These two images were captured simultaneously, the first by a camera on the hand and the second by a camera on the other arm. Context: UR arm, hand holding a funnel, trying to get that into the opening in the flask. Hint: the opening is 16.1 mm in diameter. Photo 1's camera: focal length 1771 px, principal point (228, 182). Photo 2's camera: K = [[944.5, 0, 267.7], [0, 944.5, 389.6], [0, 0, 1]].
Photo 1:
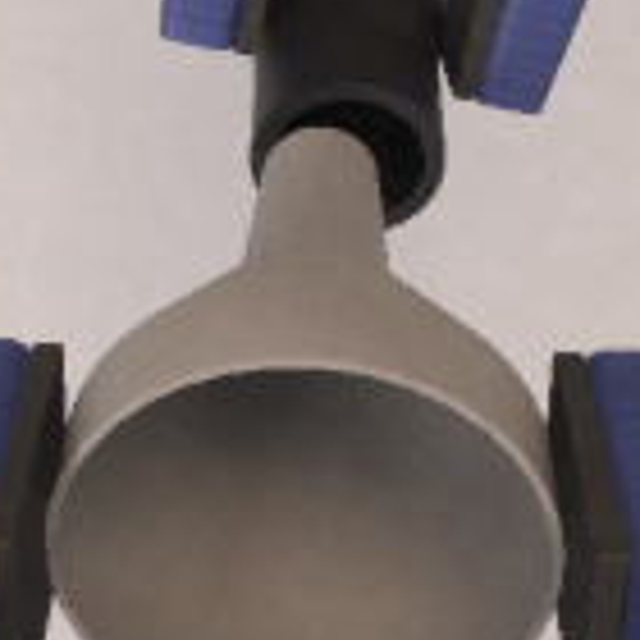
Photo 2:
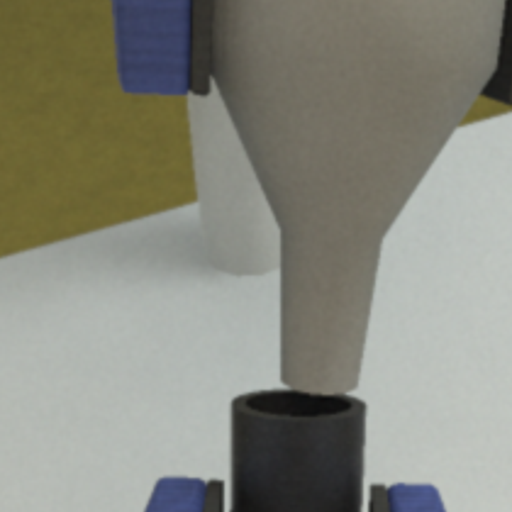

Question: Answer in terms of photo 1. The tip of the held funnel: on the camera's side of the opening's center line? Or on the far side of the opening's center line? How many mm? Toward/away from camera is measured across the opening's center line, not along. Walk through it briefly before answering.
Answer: Photo 1: tip at (320, 176), opening at (347, 162)
Photo 2: tip at (319, 381), opening at (298, 403)
Let g be the gap along the axis, d the offset away from photo 1's camera, and s the offset to the right in photo 1
s ≈ -2.9 mm
In photo 1 it looks 1.5 mm out along the axis: 0.62 g + 0.79 d + 0.01 s = 1.5
In photo 2 it looks 3.4 mm out along the axis: 0.97 g + 0.23 d - 0.06 s = 3.4
Solving: g = 3.5 mm, d = -0.8 mm
=> 0.8 mm to the camera's side
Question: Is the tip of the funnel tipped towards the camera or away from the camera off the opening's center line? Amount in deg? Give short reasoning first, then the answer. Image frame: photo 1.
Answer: Tip at (320, 176)
50 mm back along its center line: (304, 512)
If it were straight, that would be at (317, 563)
The difference has a component of 48.1 px towards the camera
At about 8.22 px/mm, that's 48.1 / 8.22 = 5.9 mm
Its tail end leans asin(5.9 / 50) = 7° that way, so its tip points away from the camera
=> 7° away
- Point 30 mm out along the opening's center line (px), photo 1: (350, 365)
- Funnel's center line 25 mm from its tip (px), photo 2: (333, 213)
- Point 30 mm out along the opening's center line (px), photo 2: (303, 200)
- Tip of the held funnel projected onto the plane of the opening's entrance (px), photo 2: (318, 404)
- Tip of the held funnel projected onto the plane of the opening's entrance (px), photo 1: (320, 155)
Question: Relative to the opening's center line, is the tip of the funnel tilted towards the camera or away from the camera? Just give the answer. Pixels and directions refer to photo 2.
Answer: Away
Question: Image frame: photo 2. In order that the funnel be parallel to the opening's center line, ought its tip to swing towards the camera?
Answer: Yes
